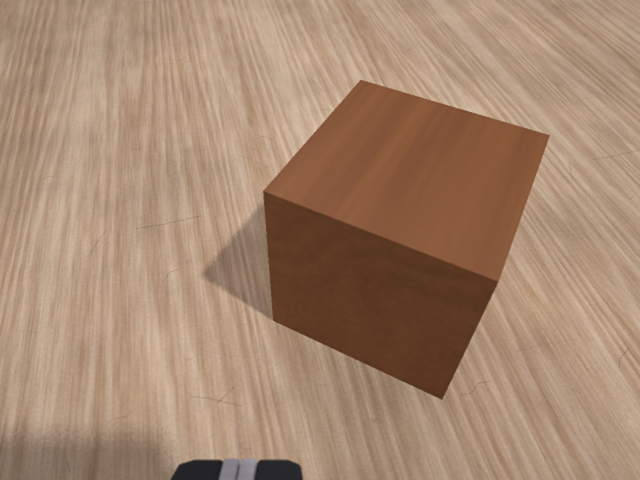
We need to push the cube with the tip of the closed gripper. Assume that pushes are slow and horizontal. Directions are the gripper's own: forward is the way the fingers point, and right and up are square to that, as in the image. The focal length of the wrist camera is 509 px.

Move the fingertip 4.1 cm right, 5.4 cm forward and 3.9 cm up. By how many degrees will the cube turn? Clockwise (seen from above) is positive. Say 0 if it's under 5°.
-27
